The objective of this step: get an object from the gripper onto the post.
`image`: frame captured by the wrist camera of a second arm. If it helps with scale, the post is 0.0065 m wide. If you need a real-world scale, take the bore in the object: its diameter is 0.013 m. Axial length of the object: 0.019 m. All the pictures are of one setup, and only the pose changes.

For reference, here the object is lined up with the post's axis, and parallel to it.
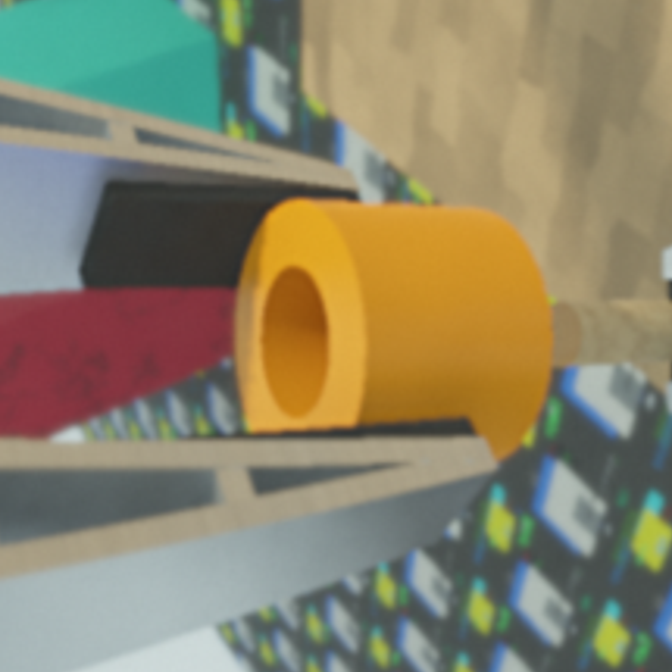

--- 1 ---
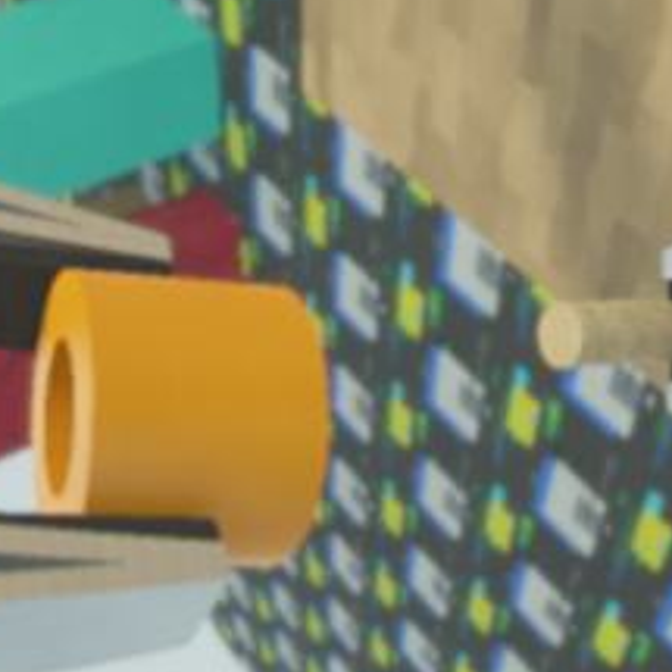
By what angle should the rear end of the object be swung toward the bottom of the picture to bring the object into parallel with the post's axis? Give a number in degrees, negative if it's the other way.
5

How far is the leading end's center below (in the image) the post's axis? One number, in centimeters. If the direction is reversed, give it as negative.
0.70

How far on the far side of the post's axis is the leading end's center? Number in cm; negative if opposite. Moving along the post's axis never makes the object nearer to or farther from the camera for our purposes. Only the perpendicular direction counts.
0.26

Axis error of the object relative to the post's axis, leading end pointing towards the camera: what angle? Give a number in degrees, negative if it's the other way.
3

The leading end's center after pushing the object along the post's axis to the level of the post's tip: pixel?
x=546, y=406

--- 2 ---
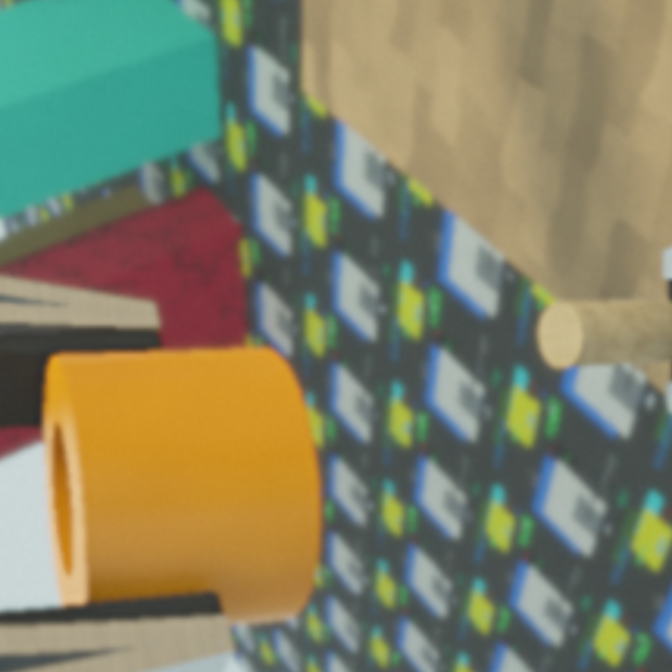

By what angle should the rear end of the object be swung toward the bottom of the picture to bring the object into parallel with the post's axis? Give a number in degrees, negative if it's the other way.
0

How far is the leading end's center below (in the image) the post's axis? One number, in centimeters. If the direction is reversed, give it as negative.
1.20

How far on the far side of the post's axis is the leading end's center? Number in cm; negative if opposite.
0.46

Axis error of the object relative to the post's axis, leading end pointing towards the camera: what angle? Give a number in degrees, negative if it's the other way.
8

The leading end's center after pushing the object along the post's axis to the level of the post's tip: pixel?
x=539, y=457

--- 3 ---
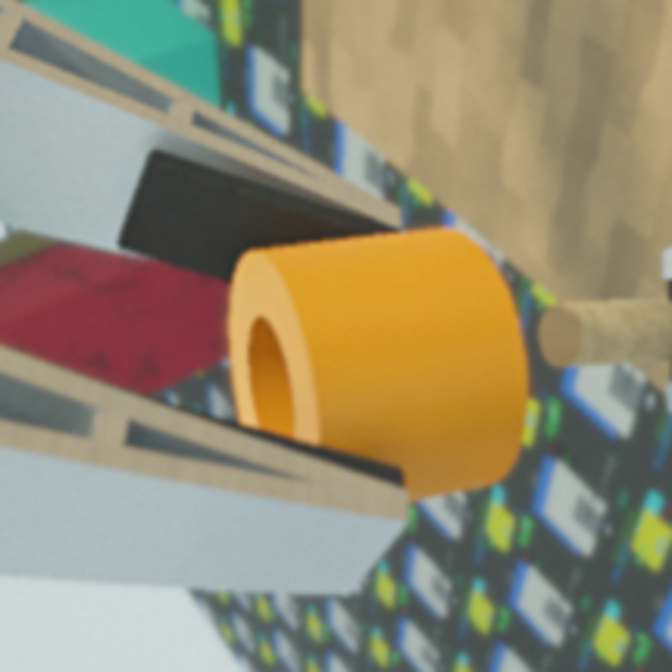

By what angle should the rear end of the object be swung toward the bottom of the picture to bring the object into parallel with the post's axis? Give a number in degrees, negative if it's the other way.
-7

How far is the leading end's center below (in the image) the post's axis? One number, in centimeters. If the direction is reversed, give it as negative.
0.18

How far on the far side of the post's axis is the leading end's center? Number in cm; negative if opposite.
-0.07

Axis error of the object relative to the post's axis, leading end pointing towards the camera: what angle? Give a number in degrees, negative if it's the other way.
9

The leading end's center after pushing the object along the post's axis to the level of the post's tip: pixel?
x=565, y=353

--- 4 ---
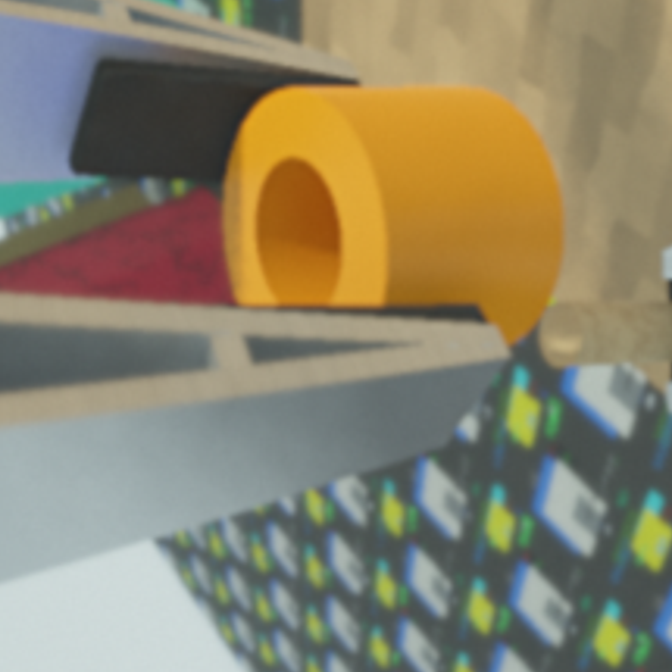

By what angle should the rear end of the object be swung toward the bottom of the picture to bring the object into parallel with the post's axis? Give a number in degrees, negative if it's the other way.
-7

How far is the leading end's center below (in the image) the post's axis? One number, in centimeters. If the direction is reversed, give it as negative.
-1.07

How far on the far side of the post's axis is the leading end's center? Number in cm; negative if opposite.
-0.27

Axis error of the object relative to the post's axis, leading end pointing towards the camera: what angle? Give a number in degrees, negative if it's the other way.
-5

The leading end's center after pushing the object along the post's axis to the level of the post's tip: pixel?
x=578, y=224

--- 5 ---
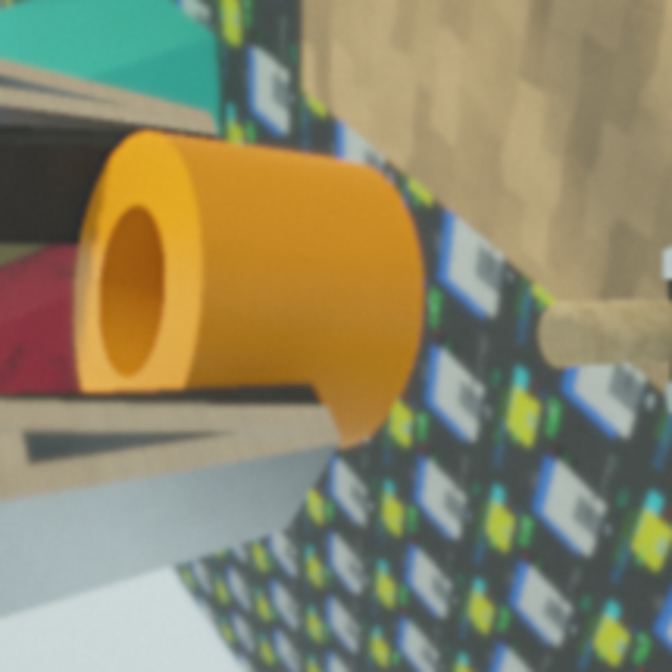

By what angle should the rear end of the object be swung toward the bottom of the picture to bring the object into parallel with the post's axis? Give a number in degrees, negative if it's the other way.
3

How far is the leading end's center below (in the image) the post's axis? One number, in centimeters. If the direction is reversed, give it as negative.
-0.30

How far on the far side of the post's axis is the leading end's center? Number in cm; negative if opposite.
-0.30

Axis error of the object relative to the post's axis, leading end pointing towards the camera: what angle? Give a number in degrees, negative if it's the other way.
-5

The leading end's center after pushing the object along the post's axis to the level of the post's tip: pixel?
x=580, y=302

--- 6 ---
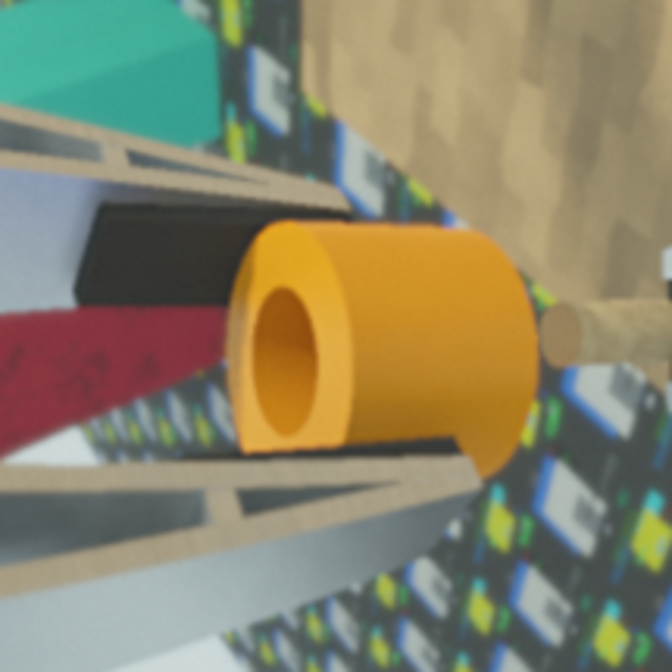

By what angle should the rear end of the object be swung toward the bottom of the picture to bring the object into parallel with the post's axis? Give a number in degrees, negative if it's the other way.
0

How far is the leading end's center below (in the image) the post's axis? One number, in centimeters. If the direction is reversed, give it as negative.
0.16

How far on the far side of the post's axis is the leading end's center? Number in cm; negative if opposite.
0.20

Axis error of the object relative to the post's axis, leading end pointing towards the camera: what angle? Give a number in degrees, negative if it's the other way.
0

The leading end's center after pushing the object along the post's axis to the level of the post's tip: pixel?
x=547, y=351

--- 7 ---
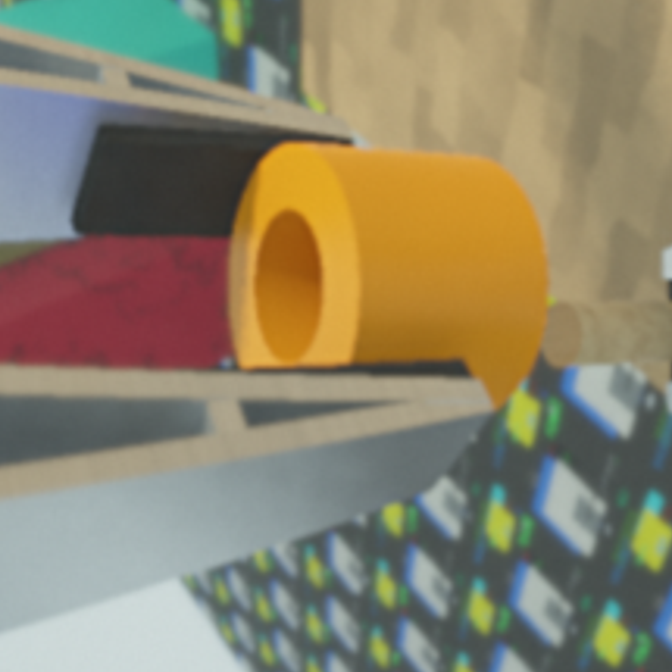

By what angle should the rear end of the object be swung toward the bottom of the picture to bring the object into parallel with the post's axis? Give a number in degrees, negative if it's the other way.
0

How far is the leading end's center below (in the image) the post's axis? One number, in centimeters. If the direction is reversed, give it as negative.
-0.47

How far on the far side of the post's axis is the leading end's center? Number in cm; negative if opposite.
-0.07

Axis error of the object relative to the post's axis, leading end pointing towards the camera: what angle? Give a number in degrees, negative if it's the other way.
0

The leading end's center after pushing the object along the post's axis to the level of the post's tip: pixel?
x=563, y=286
